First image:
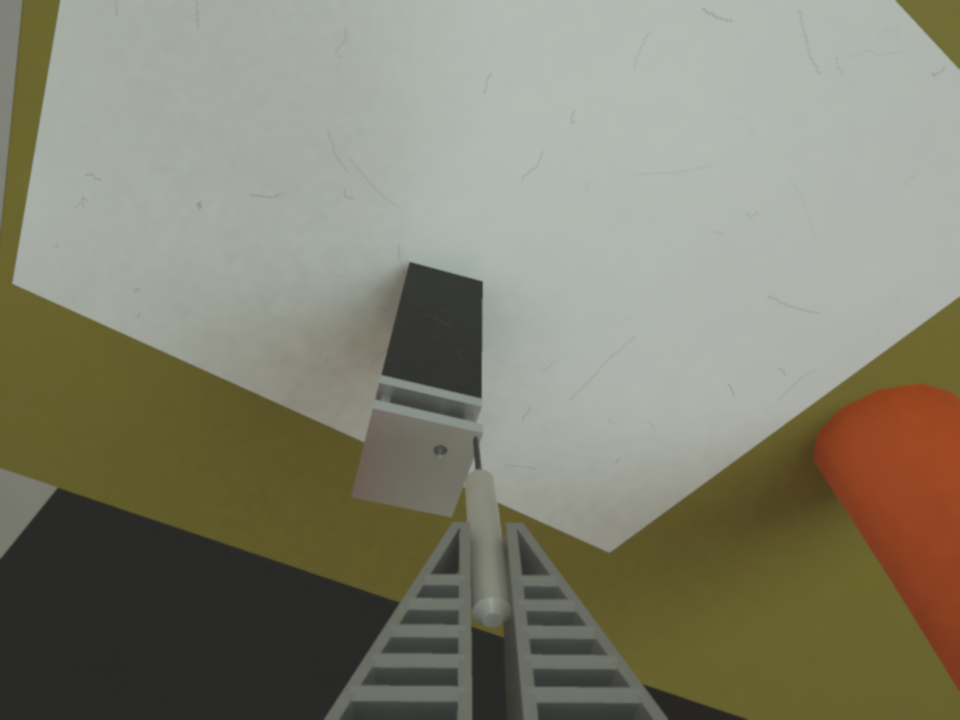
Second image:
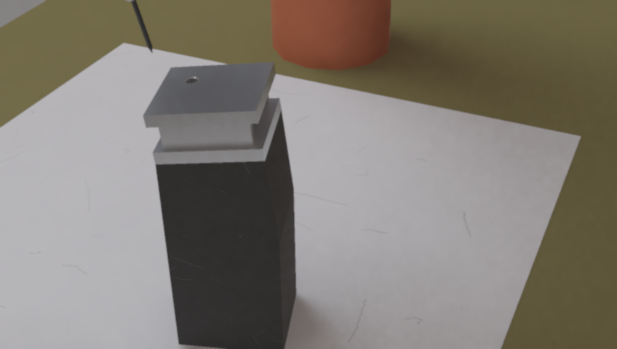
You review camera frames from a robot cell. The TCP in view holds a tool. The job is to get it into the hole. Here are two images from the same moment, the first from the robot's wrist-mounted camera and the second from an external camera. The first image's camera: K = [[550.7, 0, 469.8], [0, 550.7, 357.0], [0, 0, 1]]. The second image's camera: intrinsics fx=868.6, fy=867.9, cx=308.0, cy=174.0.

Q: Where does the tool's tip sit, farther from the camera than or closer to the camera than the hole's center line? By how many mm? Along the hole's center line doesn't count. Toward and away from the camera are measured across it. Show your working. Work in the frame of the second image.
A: The second image: tip at [152, 53], hole at [191, 80]
The first image: tip at [475, 435], hole at [440, 450]
Let g be the gap along the axis, d the offset away from the second image's camera, and s the offset to the right in the second image
s ≈ -11.6 mm
In the second image it looks 12.4 mm out along the axis: 0.9 g + 0.43 d + 0.01 s = 12.4
In the first image it looks 10.4 mm across the axis (right is positive): 0.99 d + 0.15 s = 10.4
Solving: g = 8.0 mm, d = 12.3 mm
Answer: farther, 12.3 mm
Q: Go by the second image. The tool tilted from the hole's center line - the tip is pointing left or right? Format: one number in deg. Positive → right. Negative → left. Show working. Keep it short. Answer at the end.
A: Tip at [152, 53]
10 mm back along its center line: [143, 28]
If it were straight, that would be at [146, 27]
The difference has a component of 3.0 px left
At about 2.83 px/mm, that's 3.0 / 2.83 = 1.1 mm
Its back end leans asin(1.1 / 10) = 6° that way, so its tip points right
Answer: 6
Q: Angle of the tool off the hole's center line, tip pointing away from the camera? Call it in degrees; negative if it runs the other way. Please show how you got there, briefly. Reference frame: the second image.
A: If it were straight, the tool would be seen about 67° from end-on
It's seen about 70° from end-on
Its back end leans 70 - 67 = 3° farther from the camera, so its tip points closer to the camera
Answer: -3
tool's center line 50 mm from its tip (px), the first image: [486, 555]
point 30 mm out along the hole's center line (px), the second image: [174, 1]
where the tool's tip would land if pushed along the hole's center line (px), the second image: [156, 72]
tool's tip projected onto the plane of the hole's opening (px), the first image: [475, 420]
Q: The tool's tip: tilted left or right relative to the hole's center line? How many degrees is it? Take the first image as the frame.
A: left, 2°
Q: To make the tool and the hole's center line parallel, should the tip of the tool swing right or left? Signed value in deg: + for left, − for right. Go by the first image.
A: -2
